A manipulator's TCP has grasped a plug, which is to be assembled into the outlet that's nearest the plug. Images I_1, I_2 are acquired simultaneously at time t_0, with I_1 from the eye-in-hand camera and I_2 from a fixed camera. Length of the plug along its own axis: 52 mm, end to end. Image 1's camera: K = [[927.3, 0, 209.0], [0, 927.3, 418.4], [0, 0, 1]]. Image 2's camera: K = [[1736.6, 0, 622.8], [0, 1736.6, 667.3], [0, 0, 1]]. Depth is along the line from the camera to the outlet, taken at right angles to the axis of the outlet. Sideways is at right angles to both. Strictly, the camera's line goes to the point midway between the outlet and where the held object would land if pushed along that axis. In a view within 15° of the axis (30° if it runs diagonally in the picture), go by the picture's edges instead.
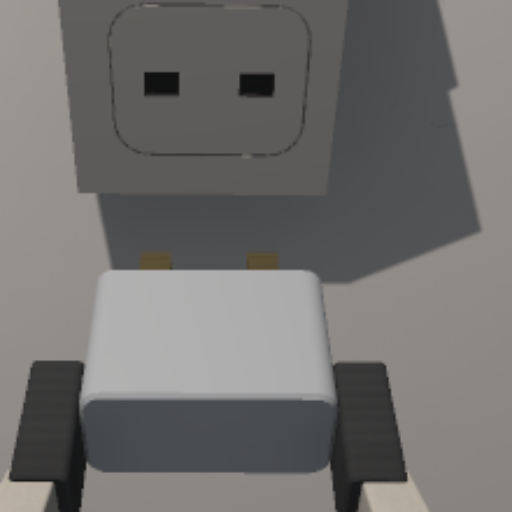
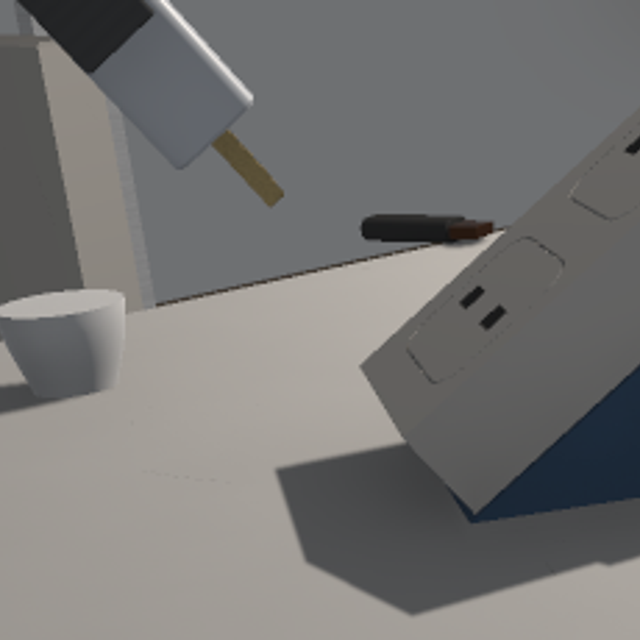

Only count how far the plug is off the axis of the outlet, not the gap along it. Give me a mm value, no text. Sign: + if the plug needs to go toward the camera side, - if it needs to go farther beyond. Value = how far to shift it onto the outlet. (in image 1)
16.2
